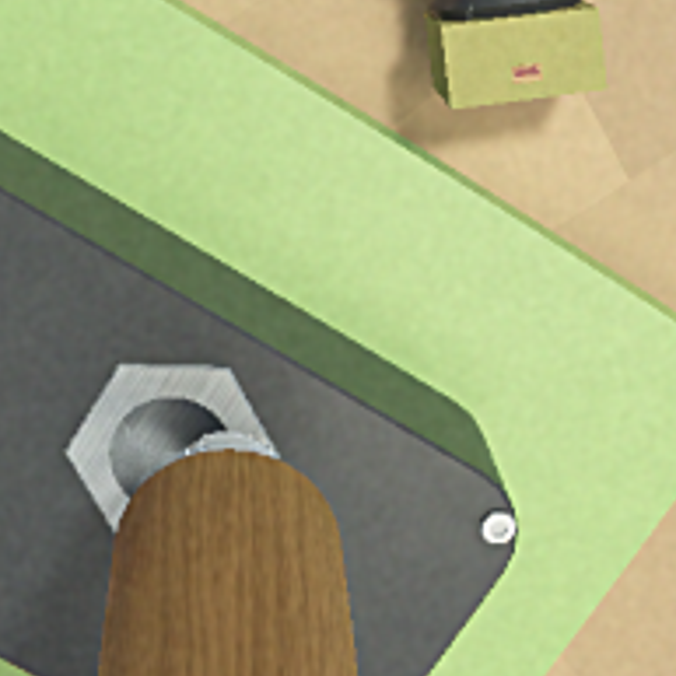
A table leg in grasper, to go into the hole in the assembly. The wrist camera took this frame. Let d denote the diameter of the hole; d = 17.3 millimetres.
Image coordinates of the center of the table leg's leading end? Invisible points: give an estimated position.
(227, 483)

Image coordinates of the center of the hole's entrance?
(171, 455)

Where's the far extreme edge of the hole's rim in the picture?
(169, 513)

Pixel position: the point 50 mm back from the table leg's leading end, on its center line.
(227, 653)

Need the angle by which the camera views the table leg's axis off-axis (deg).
22°

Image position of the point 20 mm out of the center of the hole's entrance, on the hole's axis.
(166, 511)

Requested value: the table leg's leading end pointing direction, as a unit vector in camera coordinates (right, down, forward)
[0.00, -0.30, 0.95]

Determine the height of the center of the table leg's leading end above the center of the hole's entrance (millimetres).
4.3 mm

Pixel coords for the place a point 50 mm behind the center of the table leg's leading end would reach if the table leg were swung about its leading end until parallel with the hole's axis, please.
(227, 653)

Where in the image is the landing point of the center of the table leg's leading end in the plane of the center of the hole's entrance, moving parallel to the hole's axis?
(227, 471)

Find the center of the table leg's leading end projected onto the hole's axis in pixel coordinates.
(170, 467)

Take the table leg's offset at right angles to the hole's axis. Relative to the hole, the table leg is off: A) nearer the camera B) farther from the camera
B

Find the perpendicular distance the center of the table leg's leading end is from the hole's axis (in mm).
8.2 mm
